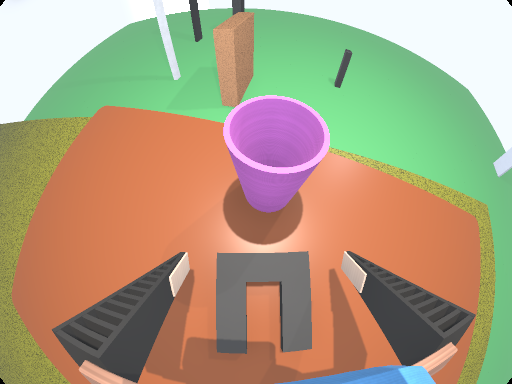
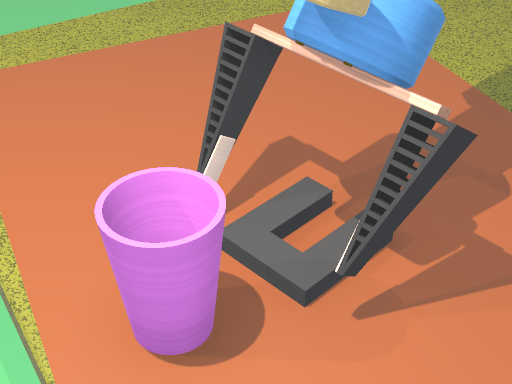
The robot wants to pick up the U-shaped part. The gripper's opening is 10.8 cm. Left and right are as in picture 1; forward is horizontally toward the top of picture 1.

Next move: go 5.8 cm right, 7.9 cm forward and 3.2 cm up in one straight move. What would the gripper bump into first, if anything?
The cup
